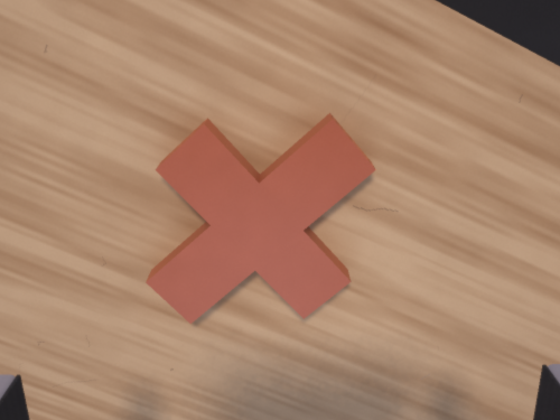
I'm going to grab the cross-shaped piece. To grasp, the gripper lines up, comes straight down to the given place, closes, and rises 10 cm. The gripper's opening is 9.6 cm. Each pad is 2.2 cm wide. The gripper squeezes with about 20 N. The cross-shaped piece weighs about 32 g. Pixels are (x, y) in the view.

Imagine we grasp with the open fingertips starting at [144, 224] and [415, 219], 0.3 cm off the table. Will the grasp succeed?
Yes
